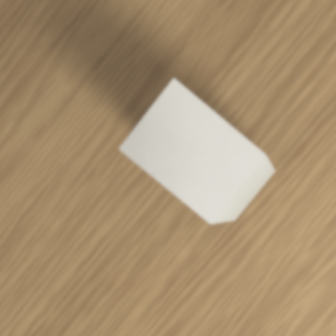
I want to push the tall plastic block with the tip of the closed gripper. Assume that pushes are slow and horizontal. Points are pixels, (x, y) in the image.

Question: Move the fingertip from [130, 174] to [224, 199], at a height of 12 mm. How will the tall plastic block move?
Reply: It slides, and turns counterclockwise by about 15° (seen from above).
